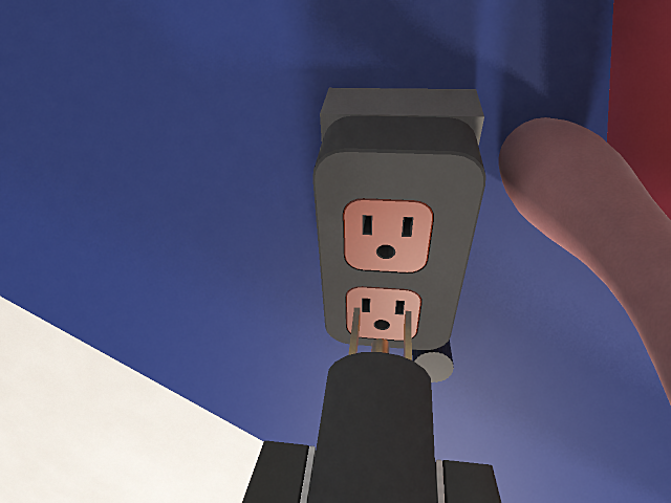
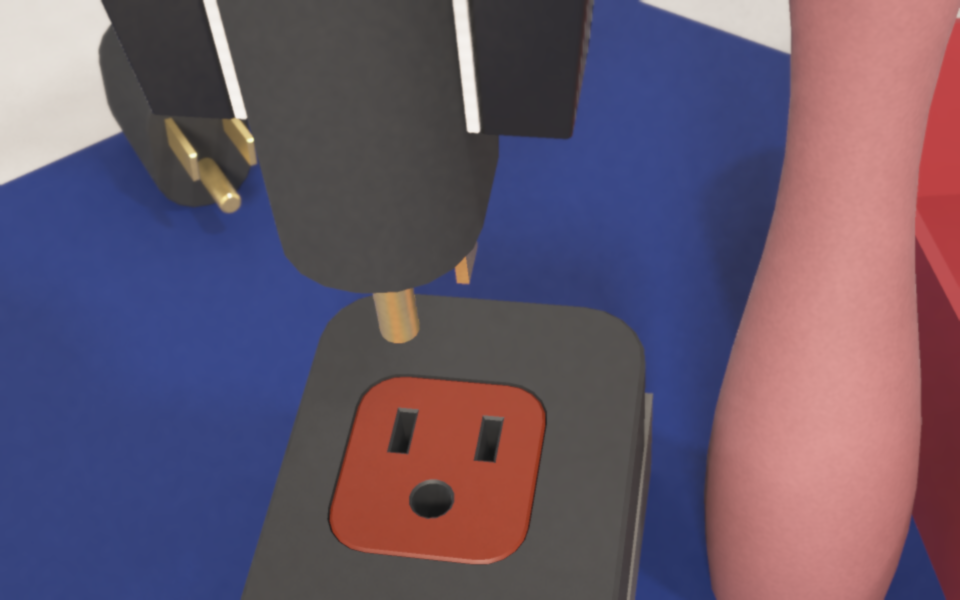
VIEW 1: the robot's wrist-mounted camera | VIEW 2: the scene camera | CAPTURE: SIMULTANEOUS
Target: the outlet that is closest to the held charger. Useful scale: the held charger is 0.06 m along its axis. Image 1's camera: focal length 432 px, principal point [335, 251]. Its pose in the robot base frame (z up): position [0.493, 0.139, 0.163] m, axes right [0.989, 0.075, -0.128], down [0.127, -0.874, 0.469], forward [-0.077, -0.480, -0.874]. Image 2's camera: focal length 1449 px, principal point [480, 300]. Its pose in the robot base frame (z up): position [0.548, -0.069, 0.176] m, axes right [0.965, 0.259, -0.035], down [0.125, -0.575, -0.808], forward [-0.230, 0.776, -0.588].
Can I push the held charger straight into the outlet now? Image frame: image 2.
Yes. It's lined up and straight, so guide it straight in.
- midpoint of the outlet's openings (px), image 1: [386, 238]
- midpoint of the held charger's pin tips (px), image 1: [381, 328]
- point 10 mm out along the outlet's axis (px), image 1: [385, 259]
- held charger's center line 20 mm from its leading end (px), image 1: [377, 398]
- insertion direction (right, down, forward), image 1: [0.12, -0.66, 0.74]
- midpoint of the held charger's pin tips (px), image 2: [410, 293]
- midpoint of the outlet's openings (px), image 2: [439, 464]
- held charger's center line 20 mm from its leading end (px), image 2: [390, 177]
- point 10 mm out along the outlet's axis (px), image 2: [432, 423]
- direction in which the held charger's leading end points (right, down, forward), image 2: [0.08, 0.65, 0.76]
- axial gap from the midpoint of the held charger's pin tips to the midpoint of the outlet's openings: 37 mm
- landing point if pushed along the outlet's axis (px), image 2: [439, 463]
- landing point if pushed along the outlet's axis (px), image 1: [386, 238]
